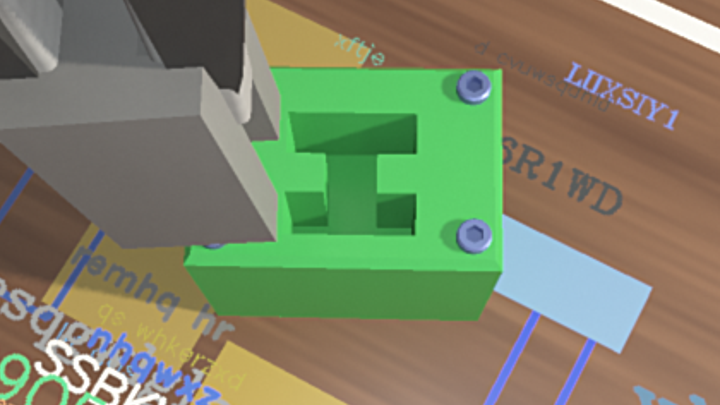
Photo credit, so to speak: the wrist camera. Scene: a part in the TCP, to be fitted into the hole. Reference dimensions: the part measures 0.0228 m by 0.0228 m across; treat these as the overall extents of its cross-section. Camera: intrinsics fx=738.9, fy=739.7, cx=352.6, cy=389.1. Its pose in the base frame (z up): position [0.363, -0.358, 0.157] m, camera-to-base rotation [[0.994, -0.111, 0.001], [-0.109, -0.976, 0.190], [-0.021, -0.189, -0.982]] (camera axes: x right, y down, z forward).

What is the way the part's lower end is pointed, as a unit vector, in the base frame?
[0.11, -0.02, -0.99]
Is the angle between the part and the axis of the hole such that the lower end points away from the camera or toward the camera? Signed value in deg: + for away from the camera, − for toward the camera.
-1.9
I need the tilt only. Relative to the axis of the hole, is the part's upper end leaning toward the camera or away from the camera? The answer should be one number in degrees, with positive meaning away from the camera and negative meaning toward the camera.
1.9
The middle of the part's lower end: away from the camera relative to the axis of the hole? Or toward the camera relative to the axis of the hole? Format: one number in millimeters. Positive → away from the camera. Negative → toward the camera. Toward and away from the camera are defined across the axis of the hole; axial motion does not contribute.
-6.9
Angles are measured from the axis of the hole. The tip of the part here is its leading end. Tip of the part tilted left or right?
Right
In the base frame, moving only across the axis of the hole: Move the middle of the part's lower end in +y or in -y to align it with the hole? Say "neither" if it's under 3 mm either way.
+y
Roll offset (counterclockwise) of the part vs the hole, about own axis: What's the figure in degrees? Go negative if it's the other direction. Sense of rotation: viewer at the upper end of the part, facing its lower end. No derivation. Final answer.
1.3
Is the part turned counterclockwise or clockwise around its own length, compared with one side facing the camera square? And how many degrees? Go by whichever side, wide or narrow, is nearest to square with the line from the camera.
Clockwise, 34.2 degrees
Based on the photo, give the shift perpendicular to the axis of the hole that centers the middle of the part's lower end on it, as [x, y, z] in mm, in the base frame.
[22.3, 9.7, 0.0]
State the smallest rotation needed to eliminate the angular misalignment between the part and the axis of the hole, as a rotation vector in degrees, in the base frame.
[1, 6, 0]
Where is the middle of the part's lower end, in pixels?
[202, 171]
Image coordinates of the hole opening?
[350, 172]
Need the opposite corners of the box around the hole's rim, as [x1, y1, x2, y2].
[282, 111, 417, 236]
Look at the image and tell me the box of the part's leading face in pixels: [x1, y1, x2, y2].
[124, 97, 280, 248]
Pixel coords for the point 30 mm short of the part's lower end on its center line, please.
[109, 36]
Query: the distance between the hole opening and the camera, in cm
13.9 cm
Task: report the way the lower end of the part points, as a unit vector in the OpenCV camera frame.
[0.13, 0.19, 0.97]
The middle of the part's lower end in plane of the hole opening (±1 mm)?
No
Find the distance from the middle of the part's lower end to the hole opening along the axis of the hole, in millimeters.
24.3 mm
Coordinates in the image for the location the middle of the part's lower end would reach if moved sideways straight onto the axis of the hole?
[346, 95]
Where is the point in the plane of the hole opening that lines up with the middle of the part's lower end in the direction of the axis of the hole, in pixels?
[232, 236]
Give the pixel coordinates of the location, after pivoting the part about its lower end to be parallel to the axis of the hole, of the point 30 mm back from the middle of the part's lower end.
[139, 36]
